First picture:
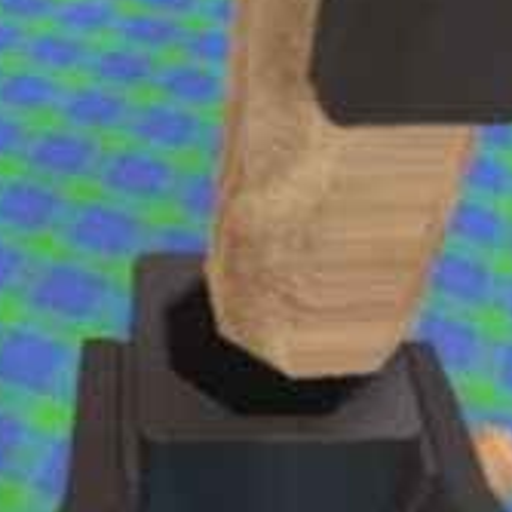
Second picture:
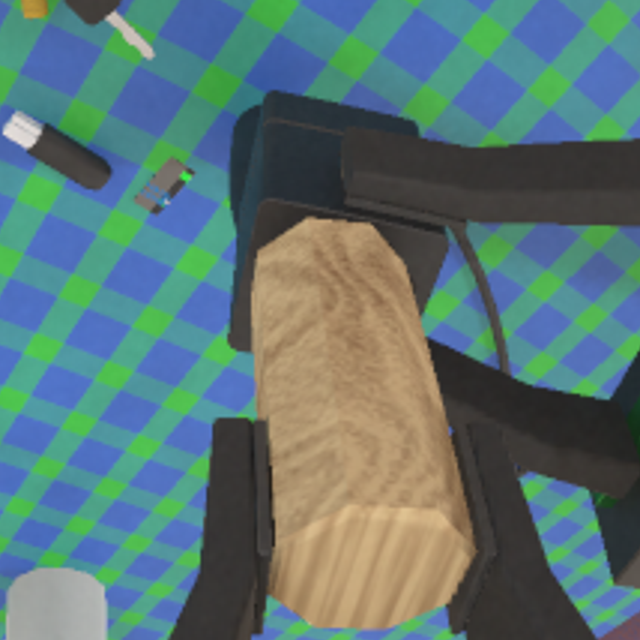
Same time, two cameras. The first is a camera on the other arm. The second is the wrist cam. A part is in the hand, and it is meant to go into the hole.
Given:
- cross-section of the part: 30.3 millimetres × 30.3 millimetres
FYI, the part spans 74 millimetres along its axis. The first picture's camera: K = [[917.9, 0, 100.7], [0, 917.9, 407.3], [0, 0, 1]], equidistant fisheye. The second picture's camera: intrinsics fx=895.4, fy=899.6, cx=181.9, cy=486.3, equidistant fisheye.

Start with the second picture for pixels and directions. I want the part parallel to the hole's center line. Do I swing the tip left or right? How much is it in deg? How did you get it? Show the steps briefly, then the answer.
Tip at (326, 279)
50 mm back along its center line: (354, 459)
If it were straight, that would be at (333, 455)
The difference has a component of 21.4 px right
At about 6.03 px/mm, that's 21.4 / 6.03 = 3.5 mm
Its back end leans asin(3.5 / 50) = 4° that way, so its tip points left
=> Right, 4°
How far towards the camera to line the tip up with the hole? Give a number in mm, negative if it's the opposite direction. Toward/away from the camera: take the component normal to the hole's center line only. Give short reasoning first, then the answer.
The second picture: tip at (326, 279), hole at (334, 295)
The first picture: tip at (310, 302), hole at (269, 334)
Let g be the gap along the axis, d the offset away from the second picture's camera, and s the offset to the right in the second picture
s ≈ -1.4 mm
In the second picture it looks -3.4 mm out along the axis: 0.59 g + 0.81 d + 0.01 s = -3.4
In the first picture it looks 6.0 mm out along the axis: 0.74 g - 0.35 d - 0.58 s = 6.0
Solving: g = 3.7 mm, d = -6.9 mm
=> -6.9
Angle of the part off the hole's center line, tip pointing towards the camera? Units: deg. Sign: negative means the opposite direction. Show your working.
Tip at (326, 279)
50 mm back along its center line: (354, 459)
If it were straight, that would be at (333, 455)
The difference has a component of 5.1 px farther from the camera
At about 4.22 px/mm, that's 5.1 / 4.22 = 1.2 mm
Its back end leans asin(1.2 / 50) = 1° that way, so its tip points closer to the camera
=> 1
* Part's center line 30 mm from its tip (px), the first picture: (345, 141)
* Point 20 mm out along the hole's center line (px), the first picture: (288, 228)
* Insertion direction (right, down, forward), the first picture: [0.00, 0.67, 0.74]
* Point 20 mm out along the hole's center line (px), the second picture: (337, 355)
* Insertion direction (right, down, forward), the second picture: [0.10, -0.74, 0.66]
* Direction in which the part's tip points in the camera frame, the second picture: [0.02, -0.76, 0.65]
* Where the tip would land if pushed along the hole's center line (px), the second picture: (326, 269)
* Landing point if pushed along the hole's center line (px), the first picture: (306, 320)
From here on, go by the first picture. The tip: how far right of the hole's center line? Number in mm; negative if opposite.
5.1
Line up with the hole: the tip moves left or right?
Left
